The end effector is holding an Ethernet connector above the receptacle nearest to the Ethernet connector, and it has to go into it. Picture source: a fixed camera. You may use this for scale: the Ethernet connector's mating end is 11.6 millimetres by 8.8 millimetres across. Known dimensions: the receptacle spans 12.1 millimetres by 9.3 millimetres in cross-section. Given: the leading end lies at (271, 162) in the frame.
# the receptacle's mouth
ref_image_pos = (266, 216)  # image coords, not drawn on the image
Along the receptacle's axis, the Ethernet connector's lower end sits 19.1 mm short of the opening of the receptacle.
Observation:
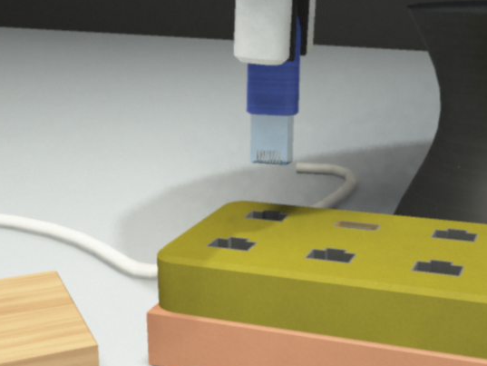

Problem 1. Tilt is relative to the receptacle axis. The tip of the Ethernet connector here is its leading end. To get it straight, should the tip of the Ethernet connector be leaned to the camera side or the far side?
Lean it 5° to the far side.
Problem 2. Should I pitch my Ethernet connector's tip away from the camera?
Yes.
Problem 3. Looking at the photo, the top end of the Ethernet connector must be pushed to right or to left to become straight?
left
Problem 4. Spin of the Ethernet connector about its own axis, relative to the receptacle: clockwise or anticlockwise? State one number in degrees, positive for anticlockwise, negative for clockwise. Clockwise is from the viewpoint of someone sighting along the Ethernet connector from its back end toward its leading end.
3
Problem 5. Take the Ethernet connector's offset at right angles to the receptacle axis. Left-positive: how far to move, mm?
1.7 mm
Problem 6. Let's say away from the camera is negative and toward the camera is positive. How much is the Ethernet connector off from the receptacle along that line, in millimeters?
+6.1 mm
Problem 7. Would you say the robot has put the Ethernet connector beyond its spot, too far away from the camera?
No
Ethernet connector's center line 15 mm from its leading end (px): (272, 113)
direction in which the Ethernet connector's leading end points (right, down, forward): [-0.02, 0.99, 0.14]
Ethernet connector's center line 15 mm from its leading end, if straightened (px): (271, 114)
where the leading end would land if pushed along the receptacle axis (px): (271, 222)
